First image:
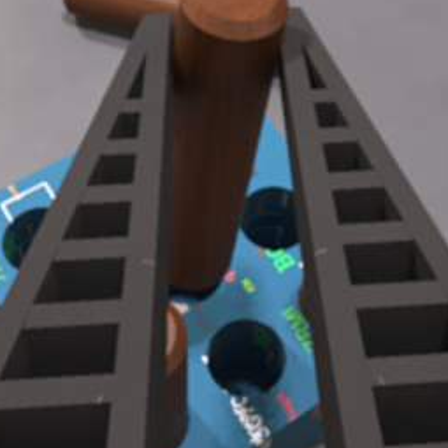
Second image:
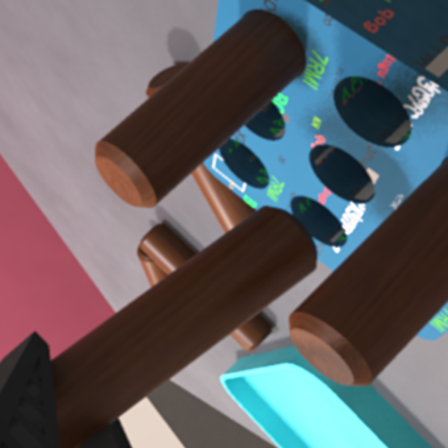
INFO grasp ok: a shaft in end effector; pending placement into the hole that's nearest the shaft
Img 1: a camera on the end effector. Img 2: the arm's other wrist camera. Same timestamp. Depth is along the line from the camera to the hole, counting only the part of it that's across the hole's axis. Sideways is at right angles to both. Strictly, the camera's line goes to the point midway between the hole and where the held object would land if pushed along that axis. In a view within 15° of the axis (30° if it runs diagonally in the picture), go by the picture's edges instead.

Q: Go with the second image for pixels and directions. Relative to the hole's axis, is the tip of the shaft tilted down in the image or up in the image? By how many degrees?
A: down, 7 degrees

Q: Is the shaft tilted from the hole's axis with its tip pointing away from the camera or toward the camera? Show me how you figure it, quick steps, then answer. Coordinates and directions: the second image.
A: If it were straight, the shaft would be seen about 65° from end-on
It's seen about 68° from end-on
Its tail end leans 68 - 65 = 3° away from the camera, so its tip points toward the camera
=> toward

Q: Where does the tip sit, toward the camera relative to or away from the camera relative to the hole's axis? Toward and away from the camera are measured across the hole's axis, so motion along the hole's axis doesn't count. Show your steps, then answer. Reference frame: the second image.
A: The second image: tip at (294, 233), hole at (340, 174)
The first image: tip at (190, 258), hole at (186, 269)
Let g be the gap along the axis, d the offset away from the second image's camera, and s the offset downward in the second image
s ≈ 2.2 mm
In the second image it looks 14.8 mm out along the axis: 0.86 g + 0.51 d = 14.8
In the first image it looks 2.1 mm out along the axis: 0.44 g + 0.84 d - 0.32 s = 2.1
Solving: g = 22.1 mm, d = -8.2 mm
=> toward
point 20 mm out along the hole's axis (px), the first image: (186, 226)
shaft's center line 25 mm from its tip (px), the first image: (203, 185)
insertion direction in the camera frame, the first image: [-0.05, 0.63, 0.78]
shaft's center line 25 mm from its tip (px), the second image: (199, 303)
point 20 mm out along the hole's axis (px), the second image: (280, 232)
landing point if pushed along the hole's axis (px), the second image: (363, 167)
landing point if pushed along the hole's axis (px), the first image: (190, 303)

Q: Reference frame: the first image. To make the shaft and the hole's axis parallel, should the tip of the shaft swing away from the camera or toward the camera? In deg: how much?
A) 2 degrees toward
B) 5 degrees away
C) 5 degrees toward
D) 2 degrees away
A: B

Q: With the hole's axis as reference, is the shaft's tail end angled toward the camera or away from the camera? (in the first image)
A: away

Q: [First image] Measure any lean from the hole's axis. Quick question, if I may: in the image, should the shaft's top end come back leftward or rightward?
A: It should come back 6° leftward.
